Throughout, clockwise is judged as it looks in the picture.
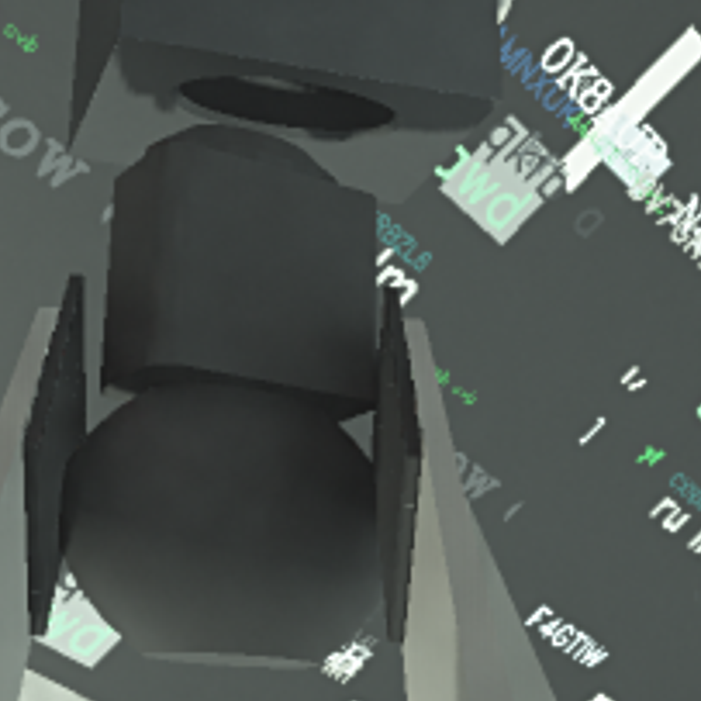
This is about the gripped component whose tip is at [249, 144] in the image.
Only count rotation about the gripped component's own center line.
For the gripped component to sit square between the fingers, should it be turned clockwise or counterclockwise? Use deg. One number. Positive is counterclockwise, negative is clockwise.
30
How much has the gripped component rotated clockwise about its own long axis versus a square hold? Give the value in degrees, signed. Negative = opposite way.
30
